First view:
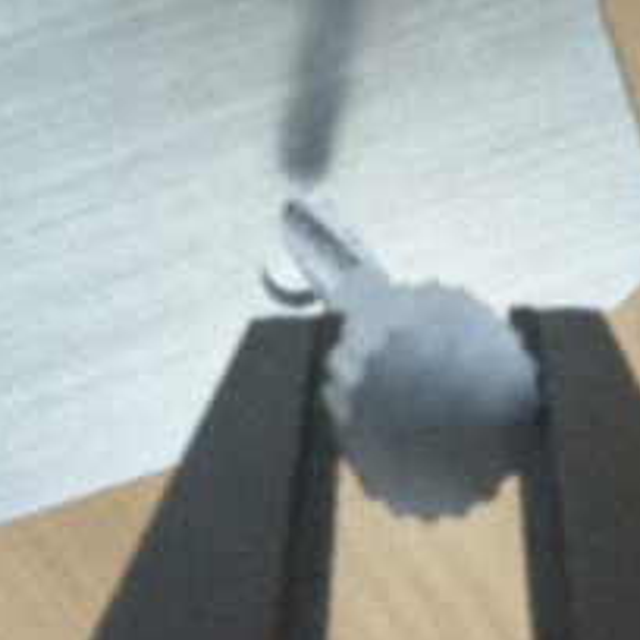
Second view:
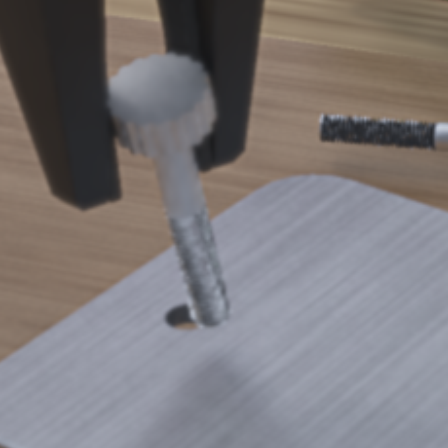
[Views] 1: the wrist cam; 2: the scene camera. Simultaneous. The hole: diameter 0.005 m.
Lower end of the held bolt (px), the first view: (304, 219)
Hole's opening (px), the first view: (297, 275)
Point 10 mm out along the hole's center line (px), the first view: (291, 357)
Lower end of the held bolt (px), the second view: (211, 314)
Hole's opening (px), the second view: (188, 316)
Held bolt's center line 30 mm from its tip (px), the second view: (158, 96)
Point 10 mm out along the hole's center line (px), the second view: (182, 232)
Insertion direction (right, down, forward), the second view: [0.03, 0.91, 0.41]
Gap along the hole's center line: 3.4 mm
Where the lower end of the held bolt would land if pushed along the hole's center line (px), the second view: (213, 343)
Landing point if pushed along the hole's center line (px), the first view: (306, 195)

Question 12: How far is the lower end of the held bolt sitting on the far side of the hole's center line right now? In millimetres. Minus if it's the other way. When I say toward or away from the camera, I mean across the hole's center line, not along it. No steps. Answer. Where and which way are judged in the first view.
-5.8

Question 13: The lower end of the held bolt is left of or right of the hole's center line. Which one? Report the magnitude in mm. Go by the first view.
Right, 0.2 mm

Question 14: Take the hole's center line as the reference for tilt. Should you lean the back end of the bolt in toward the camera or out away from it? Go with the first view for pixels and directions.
away

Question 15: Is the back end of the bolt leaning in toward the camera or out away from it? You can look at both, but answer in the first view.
toward

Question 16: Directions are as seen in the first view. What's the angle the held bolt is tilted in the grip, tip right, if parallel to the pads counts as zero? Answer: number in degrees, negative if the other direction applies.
-17

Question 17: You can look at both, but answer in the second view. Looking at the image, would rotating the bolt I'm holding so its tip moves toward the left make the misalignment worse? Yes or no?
No

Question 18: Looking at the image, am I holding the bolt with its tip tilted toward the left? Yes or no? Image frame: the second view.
No
